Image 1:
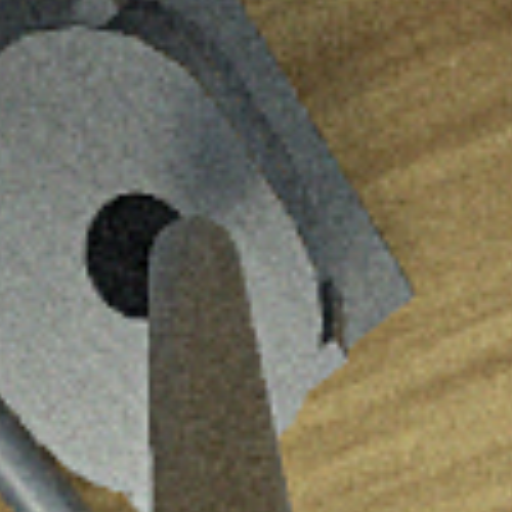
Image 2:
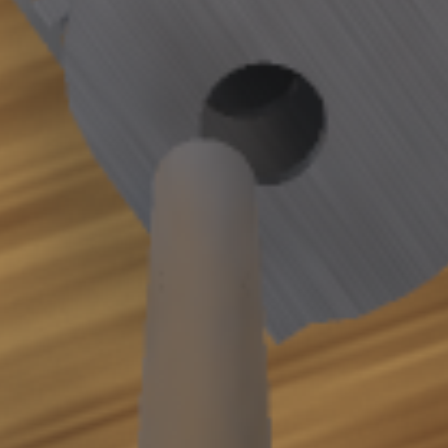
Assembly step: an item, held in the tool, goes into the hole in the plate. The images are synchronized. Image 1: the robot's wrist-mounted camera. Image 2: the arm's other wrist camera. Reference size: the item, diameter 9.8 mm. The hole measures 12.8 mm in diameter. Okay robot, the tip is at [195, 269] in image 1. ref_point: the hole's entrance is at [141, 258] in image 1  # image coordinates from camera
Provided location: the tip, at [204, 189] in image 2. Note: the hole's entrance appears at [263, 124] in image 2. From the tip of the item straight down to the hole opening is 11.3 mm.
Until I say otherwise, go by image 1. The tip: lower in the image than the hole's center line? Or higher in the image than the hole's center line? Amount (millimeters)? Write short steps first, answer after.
Tip at [195, 269], hole at [141, 258]
Gap along the axis ≈ 11.3 mm
Pushed straight in, it lands at [201, 242]
Its miss has a component of 15.9 px toward the top of the picture
Scale that way ≈ 10.12 px/mm
Offset = 15.9 / 10.12 = 1.6 mm
Final answer: 1.6 mm higher
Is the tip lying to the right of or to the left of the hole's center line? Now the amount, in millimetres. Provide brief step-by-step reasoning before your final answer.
Tip at [195, 269], hole at [141, 258]
Gap along the axis ≈ 11.3 mm
Pushed straight in, it lands at [201, 242]
Its miss has a component of 61.3 px to the right
Scale that way ≈ 8.9 px/mm
Offset = 61.3 / 8.9 = 6.9 mm
Final answer: 6.9 mm right
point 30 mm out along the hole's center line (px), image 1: [112, 338]
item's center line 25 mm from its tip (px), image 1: [202, 340]
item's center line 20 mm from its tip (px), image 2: [204, 293]
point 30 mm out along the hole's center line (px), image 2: [305, 270]
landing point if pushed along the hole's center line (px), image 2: [194, 138]
